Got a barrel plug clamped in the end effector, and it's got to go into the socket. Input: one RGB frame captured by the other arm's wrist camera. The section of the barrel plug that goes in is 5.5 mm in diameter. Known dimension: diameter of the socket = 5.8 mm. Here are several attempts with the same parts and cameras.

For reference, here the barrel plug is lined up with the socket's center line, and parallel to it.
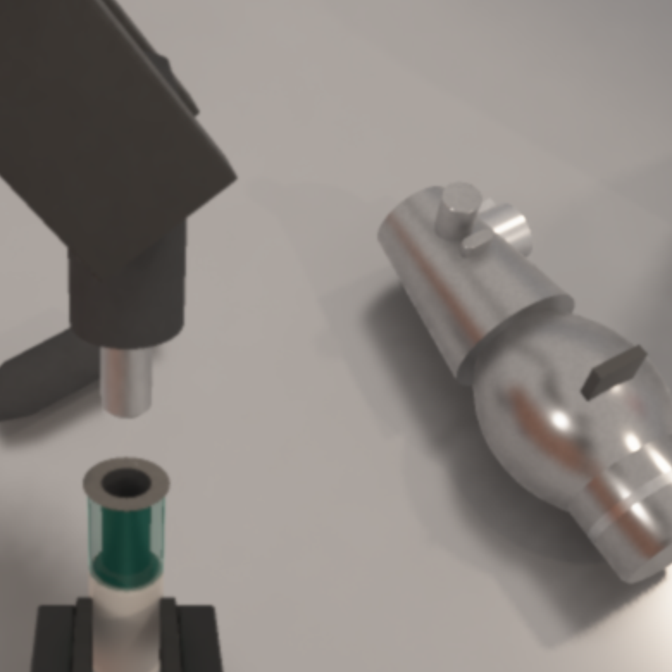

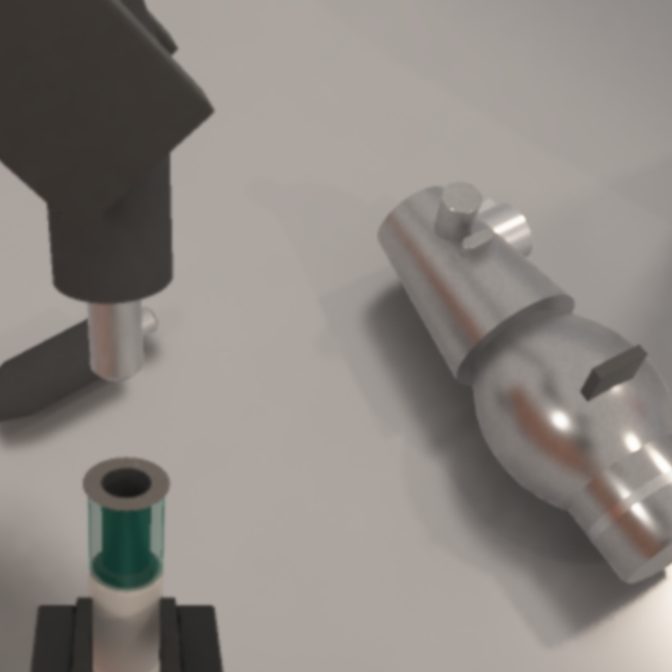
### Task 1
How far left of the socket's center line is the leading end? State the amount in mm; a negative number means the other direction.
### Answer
0.9
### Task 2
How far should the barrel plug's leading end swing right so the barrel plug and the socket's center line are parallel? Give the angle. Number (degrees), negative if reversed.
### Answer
-2
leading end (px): [117, 371]
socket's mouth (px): [126, 483]
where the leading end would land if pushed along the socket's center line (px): [118, 500]
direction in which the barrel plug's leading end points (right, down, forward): [0.04, 0.89, 0.45]

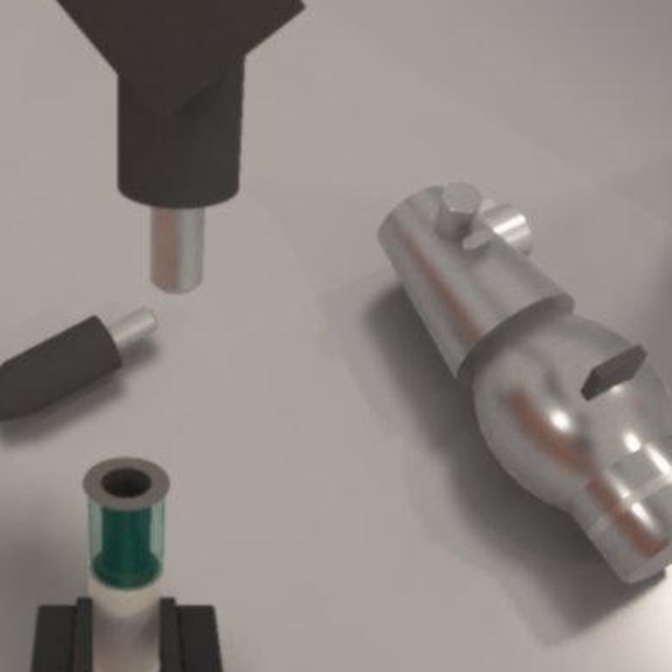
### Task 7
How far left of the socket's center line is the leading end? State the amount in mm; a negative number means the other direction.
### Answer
-5.1
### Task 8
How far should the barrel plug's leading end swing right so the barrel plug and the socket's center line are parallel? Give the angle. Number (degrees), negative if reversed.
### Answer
0
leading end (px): [175, 286]
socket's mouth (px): [126, 483]
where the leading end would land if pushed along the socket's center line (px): [171, 481]
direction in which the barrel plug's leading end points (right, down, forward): [0.00, 0.89, 0.45]

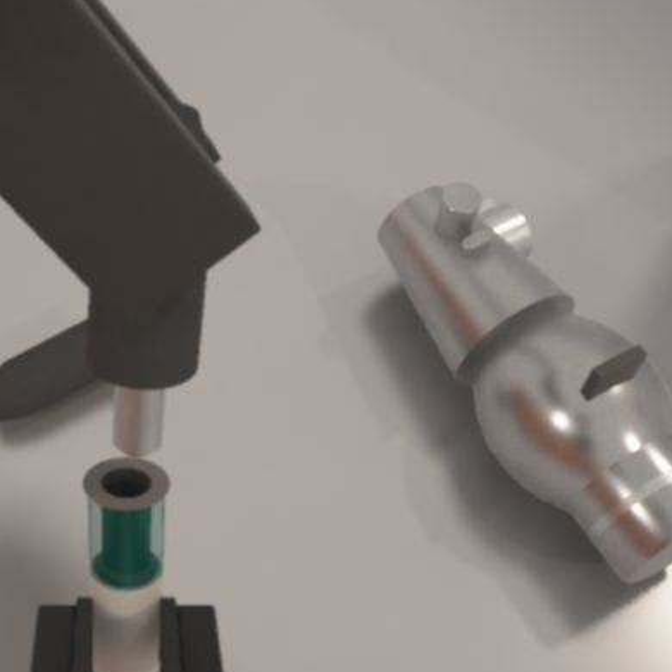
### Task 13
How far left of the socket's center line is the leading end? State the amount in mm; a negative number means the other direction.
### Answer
-1.1
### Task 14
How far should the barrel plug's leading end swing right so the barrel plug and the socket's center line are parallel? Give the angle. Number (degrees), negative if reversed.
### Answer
3
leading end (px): [136, 447]
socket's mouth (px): [126, 483]
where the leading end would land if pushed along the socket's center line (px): [136, 482]
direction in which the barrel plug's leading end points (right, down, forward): [-0.05, 0.89, 0.44]

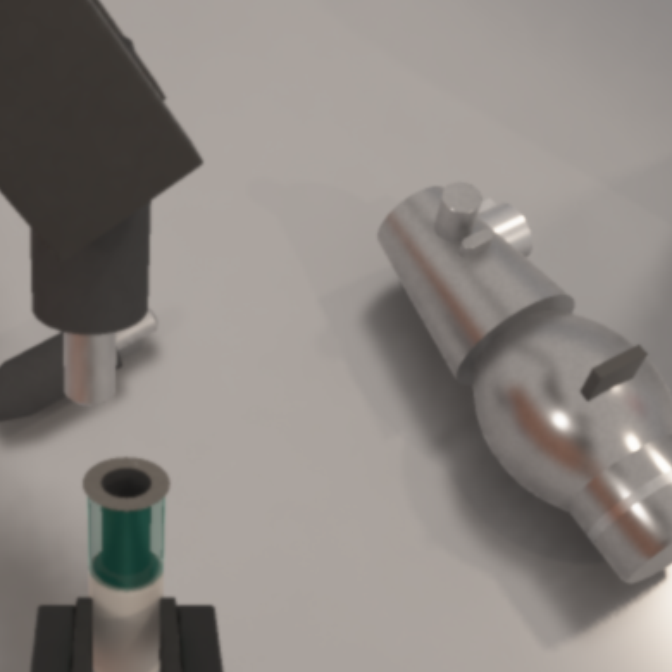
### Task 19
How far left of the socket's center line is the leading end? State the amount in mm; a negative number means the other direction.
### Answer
4.0
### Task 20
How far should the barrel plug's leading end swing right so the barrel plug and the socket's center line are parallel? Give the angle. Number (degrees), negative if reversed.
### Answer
1
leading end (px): [89, 396]
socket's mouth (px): [126, 483]
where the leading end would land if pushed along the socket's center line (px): [91, 485]
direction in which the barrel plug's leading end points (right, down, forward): [-0.01, 0.89, 0.46]

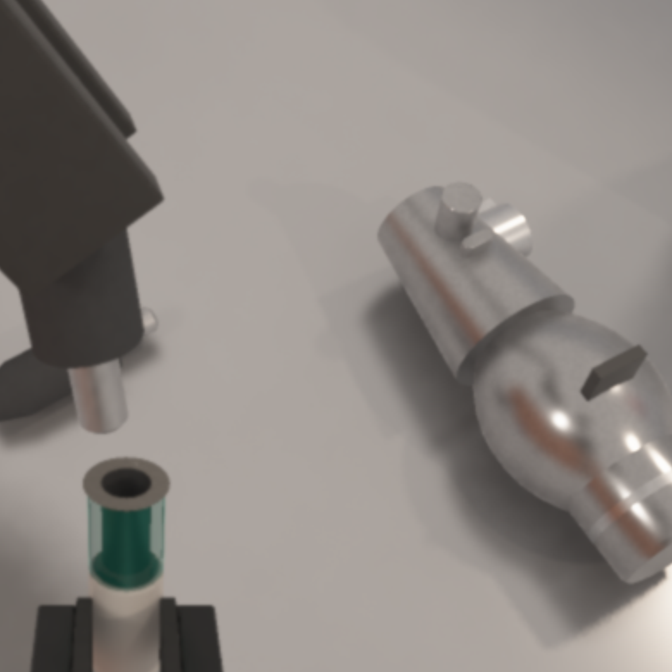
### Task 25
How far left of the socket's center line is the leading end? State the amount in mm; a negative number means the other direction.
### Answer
2.3
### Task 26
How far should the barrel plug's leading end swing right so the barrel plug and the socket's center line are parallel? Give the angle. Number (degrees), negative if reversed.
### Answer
-9
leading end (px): [105, 424]
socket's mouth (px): [126, 483]
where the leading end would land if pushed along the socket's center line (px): [105, 483]
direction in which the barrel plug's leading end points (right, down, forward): [0.16, 0.87, 0.46]

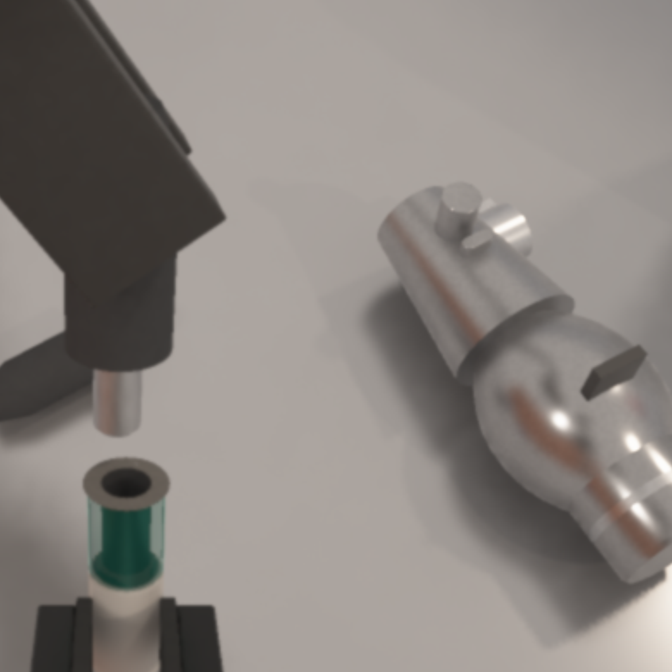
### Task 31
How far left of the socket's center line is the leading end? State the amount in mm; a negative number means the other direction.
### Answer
1.1
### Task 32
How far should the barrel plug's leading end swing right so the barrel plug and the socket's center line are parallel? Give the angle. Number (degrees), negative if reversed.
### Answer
1
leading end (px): [116, 428]
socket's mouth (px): [126, 483]
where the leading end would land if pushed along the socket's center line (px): [116, 458]
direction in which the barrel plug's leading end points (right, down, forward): [-0.02, 0.89, 0.45]
